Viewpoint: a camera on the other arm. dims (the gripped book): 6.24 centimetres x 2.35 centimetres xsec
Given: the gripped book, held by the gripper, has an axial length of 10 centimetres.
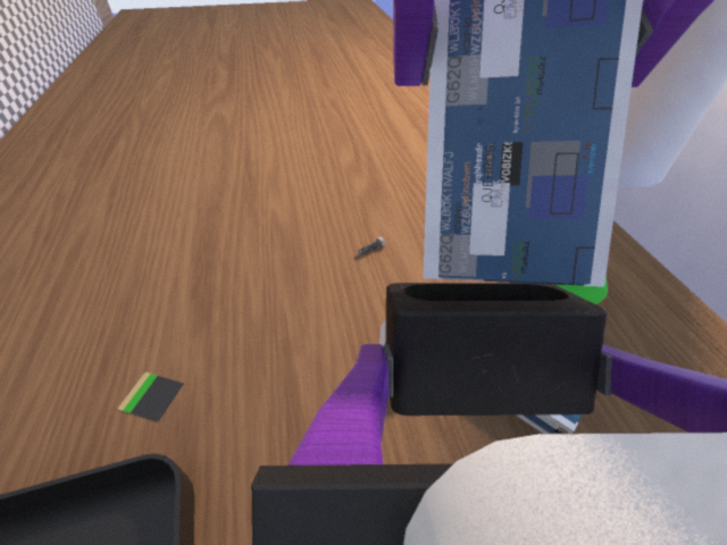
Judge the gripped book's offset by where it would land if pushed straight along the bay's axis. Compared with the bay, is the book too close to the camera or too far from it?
Too close
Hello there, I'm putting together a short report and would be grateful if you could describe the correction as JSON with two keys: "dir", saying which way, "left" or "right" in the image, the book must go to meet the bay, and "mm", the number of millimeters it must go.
{"dir": "left", "mm": 8.3}
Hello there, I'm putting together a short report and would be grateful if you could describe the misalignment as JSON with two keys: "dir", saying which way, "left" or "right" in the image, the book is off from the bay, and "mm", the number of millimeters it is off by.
{"dir": "right", "mm": 8.3}
